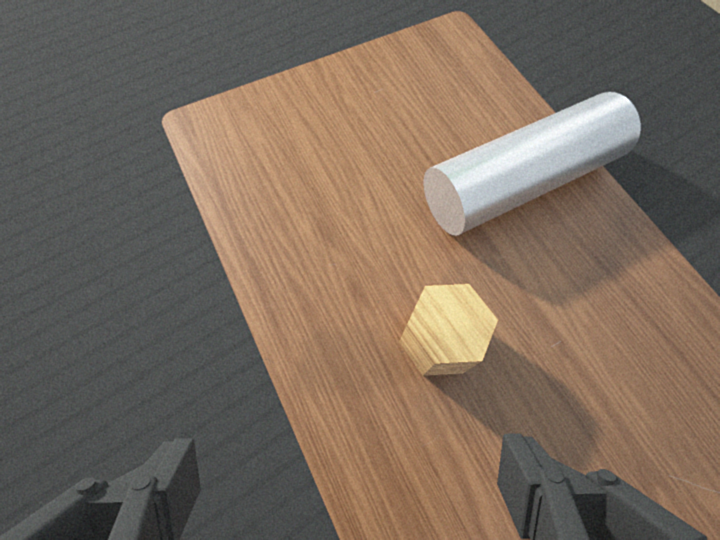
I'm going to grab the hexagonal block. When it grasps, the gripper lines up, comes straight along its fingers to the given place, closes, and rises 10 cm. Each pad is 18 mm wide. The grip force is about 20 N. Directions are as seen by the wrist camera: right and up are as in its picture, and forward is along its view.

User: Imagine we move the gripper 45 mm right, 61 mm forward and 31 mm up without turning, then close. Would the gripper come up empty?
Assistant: No.

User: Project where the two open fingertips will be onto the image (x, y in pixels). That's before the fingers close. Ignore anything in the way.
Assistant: (342, 340) and (551, 338)

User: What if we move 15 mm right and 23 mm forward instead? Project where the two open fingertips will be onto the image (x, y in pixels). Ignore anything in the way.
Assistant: (259, 436) and (518, 433)

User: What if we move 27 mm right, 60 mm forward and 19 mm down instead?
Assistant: (304, 446) and (514, 443)
